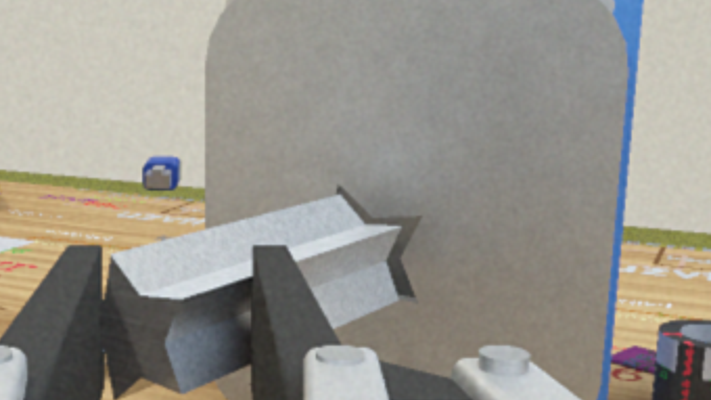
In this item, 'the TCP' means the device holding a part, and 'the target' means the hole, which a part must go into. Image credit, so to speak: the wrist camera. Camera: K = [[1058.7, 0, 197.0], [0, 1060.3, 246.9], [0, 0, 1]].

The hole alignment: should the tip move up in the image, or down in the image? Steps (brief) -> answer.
Tip at x=354, y=255, hole at x=359, y=255
Gap along the axis ≈ 10.4 mm
Pushed straight in, it lands at x=365, y=244
Its miss has a component of 11.8 px up in the image
Scale that way ≈ 5.01 px/mm
Offset = 11.8 / 5.01 = 2.4 mm
So: Down
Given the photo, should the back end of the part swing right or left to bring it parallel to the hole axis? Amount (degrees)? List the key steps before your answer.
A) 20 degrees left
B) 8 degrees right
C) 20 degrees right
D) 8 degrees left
Tip at x=354, y=255
50 mm back along its center line: x=181, y=316
If it were straight, that would be at x=289, y=332
The difference has a component of 114.8 px left
At about 6.6 px/mm, that's 114.8 / 6.6 = 17.4 mm
Its back end leans asin(17.4 / 50) = 20° that way, so its tip points right
So: C
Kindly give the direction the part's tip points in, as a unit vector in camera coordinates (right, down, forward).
[0.63, -0.18, 0.75]
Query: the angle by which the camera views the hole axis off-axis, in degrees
16 degrees
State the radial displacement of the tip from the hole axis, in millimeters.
2.6 mm
